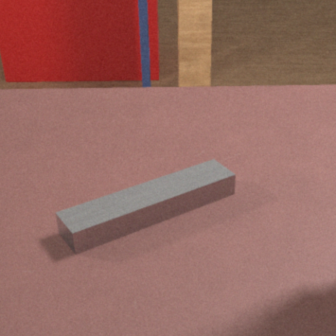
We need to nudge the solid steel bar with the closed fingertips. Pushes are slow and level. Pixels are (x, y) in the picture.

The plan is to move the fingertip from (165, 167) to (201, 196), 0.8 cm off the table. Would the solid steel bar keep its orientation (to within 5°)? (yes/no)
no
